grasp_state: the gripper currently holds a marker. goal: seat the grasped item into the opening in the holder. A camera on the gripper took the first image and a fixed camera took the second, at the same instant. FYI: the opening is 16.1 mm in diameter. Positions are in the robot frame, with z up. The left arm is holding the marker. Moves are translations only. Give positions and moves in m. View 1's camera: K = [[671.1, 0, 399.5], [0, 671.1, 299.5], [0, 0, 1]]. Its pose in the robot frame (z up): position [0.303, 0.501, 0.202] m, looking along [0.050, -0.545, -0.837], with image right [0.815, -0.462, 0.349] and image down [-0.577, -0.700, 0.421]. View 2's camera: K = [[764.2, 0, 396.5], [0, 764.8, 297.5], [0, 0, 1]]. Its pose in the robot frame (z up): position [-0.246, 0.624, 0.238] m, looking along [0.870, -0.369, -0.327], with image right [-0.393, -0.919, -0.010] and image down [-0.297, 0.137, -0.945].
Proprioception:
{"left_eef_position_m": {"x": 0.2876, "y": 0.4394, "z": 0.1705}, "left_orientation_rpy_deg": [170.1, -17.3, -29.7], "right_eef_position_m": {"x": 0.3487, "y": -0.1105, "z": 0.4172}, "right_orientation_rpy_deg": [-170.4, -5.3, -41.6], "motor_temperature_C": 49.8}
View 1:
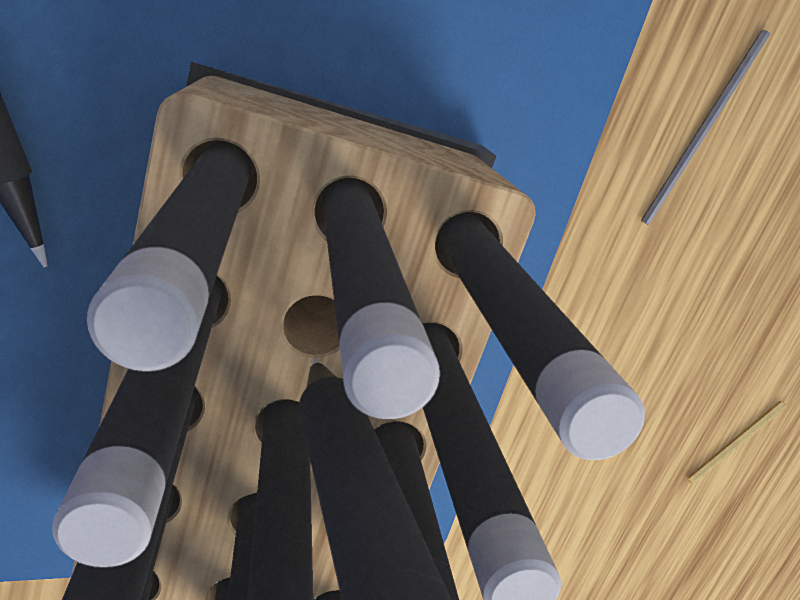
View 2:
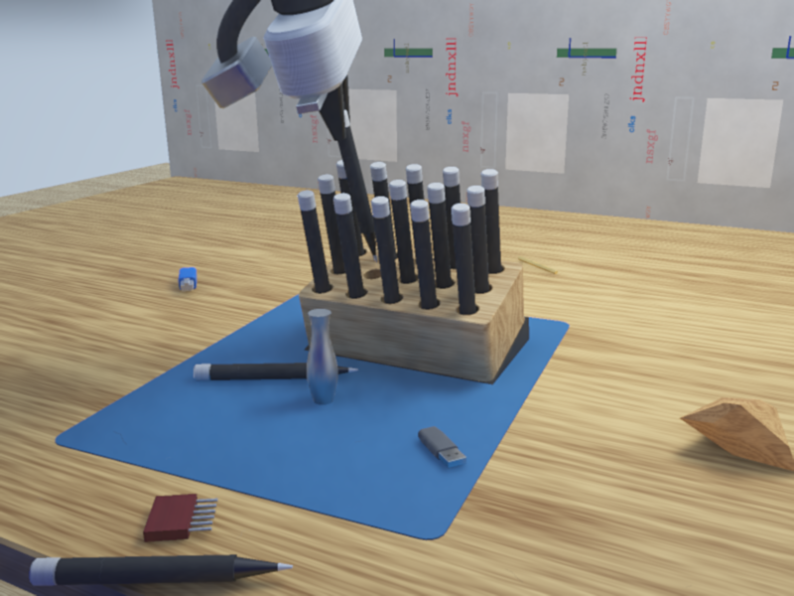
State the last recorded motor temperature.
49.8 C
